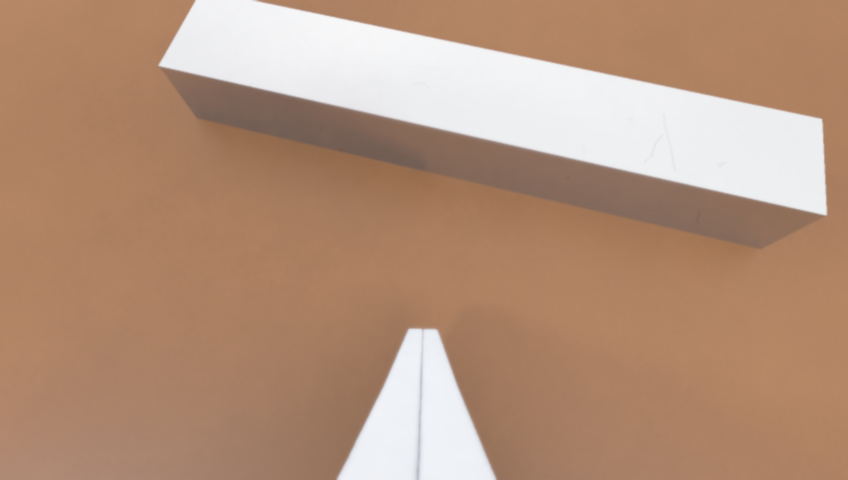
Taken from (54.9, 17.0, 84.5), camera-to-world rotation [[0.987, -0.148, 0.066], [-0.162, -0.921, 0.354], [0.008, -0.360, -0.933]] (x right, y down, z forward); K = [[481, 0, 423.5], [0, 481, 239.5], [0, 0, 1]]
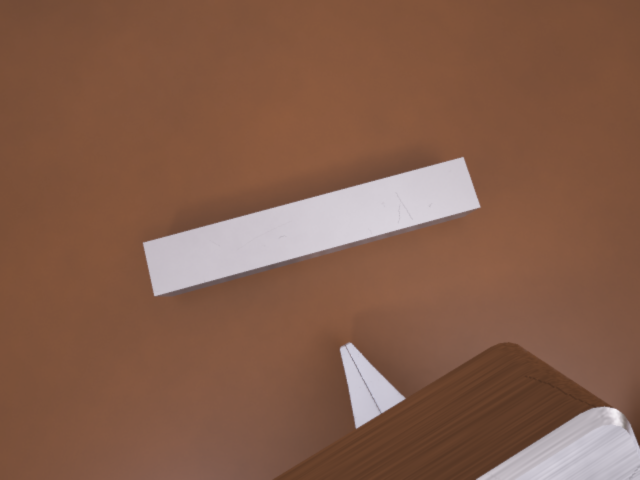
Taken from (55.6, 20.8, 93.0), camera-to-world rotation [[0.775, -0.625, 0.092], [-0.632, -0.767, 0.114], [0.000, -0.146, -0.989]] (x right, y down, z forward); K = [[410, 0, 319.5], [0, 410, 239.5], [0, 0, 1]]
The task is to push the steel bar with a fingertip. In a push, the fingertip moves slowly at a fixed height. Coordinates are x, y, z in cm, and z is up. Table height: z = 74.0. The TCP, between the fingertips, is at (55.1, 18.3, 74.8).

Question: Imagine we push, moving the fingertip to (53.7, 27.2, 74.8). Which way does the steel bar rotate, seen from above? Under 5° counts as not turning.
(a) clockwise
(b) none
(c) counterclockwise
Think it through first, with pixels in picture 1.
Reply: The push goes from (422, 352) to (312, 20).
In picture 1, it goes mostly up.
The center of mass is at (479, 118). Projected to the push's height, it's at (478, 123).
The push's line passes left of the center of mass.
Pushing up, left of the center of mass, turns it clockwise.
Answer: a

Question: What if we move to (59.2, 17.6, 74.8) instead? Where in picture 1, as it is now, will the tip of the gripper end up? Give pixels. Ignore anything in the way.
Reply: (630, 355)

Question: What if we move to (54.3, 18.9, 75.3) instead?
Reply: (376, 322)
